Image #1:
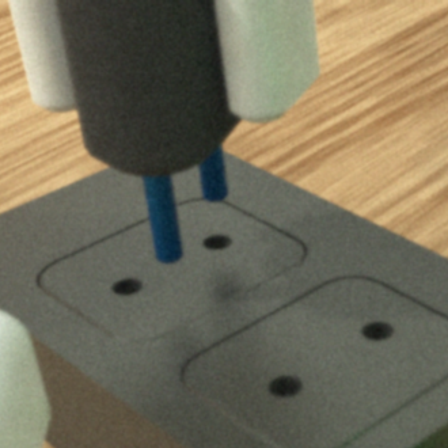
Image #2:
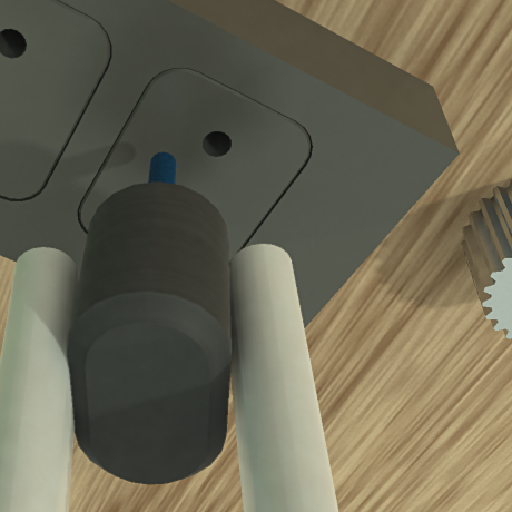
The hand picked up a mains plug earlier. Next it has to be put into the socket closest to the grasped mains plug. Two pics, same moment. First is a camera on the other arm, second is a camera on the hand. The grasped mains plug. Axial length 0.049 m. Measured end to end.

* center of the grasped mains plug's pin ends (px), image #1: x=193, y=226
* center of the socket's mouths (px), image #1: x=173, y=264
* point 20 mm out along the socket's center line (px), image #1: x=157, y=155
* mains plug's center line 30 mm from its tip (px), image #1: x=168, y=51
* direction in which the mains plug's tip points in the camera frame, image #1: [0.05, 0.76, 0.65]
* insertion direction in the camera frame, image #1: [0.04, 0.78, 0.62]
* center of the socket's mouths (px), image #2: x=190, y=184
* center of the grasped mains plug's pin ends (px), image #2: x=163, y=209
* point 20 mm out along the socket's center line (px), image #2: x=188, y=251
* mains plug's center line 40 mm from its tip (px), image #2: x=151, y=364
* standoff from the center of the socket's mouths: 8 mm
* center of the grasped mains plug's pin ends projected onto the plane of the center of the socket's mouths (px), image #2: x=165, y=185
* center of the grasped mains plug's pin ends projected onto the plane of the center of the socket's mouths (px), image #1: x=199, y=266
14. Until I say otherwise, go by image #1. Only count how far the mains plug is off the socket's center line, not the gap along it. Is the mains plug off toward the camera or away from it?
toward
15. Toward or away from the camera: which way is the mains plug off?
Toward the camera
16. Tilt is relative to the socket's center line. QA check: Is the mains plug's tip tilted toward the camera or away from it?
The tip is tilted 2° away from the camera.
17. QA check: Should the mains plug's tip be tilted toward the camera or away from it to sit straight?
The tip should be tilted 2° toward the camera.
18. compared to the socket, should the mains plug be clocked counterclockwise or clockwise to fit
clockwise
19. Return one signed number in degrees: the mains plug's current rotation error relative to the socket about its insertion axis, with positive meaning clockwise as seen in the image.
-28
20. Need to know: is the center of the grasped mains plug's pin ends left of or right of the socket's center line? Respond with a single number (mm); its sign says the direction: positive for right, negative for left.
+4
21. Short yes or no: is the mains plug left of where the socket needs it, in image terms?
No
